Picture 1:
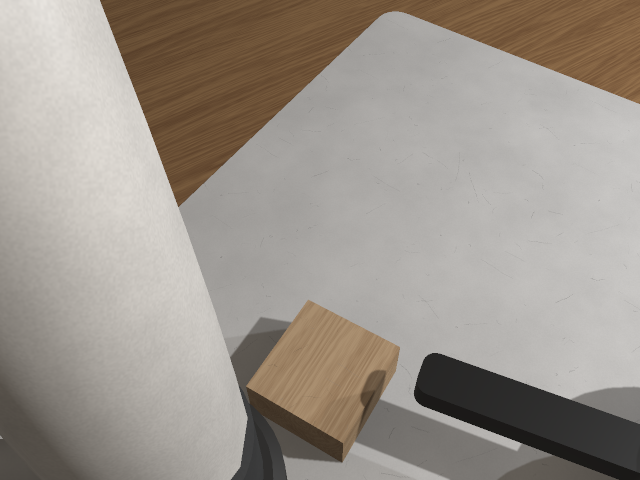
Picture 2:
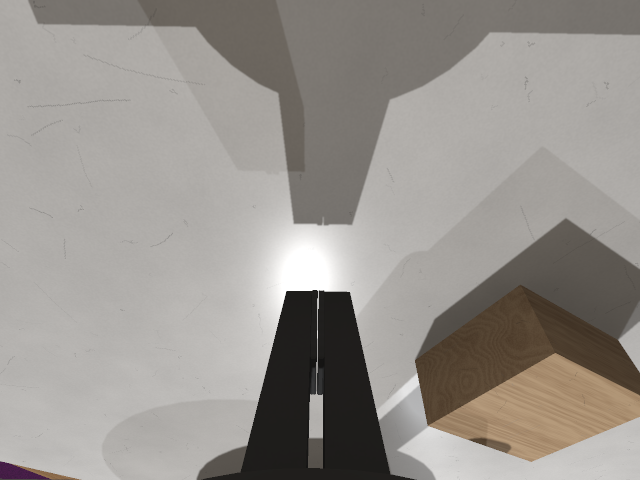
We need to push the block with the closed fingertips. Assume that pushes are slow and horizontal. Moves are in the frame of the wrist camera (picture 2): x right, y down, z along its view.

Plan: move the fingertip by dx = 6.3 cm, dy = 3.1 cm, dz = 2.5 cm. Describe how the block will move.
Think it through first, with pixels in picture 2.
The push goes from (317, 309) to (494, 383).
In picture 2, it goes mostly right.
The center of mass is at (526, 381). Projected to the push's height, it's at (534, 400).
The push's line passes through the center of mass.
Pushing right, through the center of mass, slides it with almost no turn.
Answer: It slides along with almost no turn.

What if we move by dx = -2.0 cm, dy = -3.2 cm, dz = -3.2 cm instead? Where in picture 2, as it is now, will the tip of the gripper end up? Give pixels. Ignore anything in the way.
(225, 188)

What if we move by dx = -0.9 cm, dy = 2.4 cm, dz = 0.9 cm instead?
(290, 379)

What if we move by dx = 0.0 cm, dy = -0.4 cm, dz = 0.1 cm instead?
(317, 297)

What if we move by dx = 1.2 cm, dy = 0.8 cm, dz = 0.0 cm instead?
(356, 337)

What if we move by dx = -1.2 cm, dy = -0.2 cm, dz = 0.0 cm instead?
(278, 303)

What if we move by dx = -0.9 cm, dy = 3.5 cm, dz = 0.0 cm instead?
(287, 427)
